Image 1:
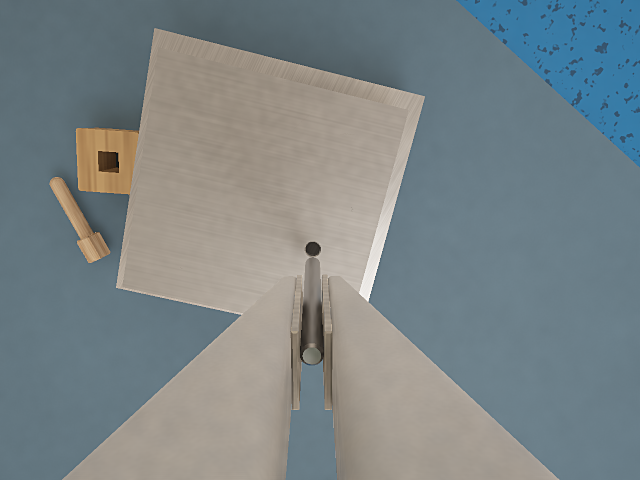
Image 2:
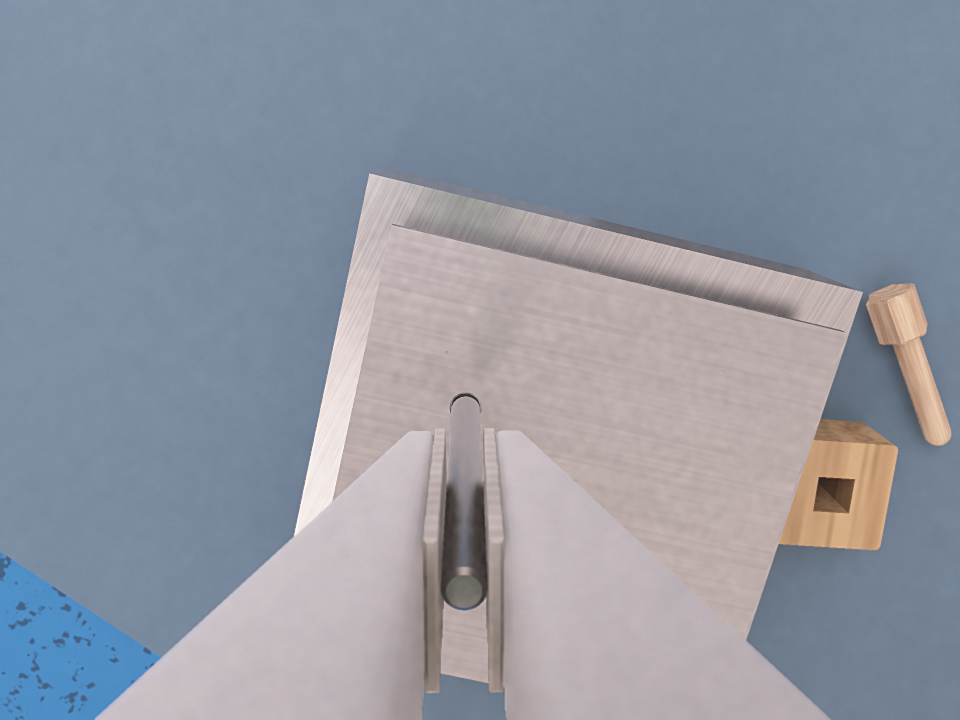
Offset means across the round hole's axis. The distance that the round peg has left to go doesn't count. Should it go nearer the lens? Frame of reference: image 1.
Yes

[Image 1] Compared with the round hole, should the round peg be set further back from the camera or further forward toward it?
Further forward

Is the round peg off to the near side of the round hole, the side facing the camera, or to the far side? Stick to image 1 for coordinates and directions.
far
